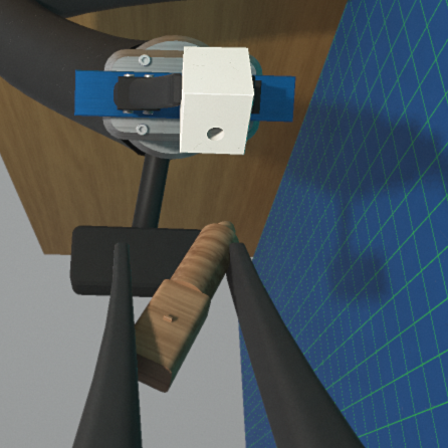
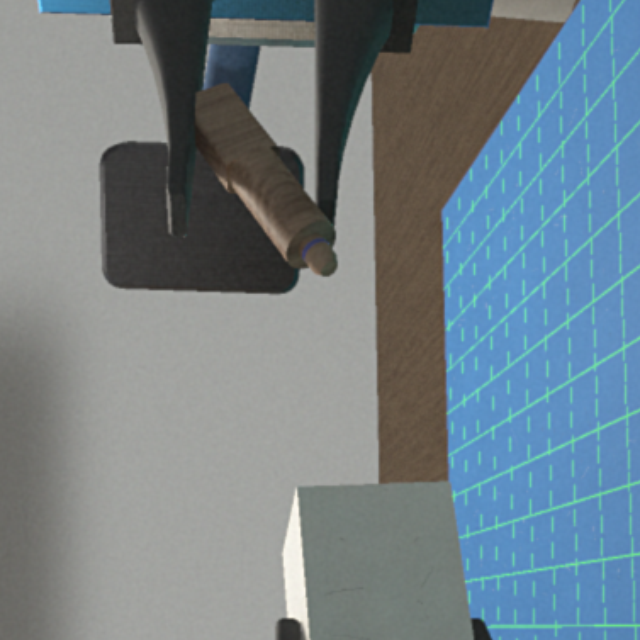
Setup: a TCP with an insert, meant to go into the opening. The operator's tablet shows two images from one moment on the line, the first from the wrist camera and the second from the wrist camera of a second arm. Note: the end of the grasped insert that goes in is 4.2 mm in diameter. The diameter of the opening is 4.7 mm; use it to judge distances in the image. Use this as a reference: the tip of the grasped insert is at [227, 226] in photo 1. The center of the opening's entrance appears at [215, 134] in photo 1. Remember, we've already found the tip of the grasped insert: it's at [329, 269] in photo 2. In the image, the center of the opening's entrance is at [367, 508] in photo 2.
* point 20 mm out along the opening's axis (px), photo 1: [218, 185]
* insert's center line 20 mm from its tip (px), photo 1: [194, 282]
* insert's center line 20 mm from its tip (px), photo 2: [268, 188]
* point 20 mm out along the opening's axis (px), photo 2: [351, 366]
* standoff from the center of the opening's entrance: 42 mm
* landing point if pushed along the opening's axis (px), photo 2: [358, 537]
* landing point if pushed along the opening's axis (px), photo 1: [219, 106]
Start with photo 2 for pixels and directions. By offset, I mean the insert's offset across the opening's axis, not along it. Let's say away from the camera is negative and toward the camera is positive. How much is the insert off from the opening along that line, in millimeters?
-9 mm
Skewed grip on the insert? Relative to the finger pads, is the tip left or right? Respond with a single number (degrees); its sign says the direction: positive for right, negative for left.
28
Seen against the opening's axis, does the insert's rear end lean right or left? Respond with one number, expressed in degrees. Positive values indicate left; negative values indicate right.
24
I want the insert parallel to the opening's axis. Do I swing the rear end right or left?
right
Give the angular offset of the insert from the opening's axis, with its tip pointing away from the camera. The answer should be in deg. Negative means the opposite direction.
-7
